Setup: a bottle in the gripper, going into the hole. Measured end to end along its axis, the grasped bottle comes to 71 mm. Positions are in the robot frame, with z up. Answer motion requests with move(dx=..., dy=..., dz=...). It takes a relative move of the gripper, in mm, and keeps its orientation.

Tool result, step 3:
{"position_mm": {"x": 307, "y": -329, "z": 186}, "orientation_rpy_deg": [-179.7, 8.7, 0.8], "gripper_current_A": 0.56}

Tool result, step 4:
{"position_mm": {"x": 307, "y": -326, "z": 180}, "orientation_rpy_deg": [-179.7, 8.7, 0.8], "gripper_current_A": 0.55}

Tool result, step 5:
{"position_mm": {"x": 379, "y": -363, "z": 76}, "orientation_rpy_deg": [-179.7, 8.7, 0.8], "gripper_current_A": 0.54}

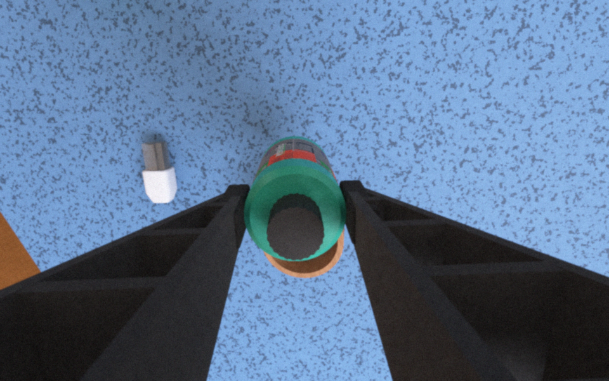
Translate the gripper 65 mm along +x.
move(dx=65, dy=0, dz=0)

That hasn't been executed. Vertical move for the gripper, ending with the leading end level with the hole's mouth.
move(dx=0, dy=0, dz=-2)
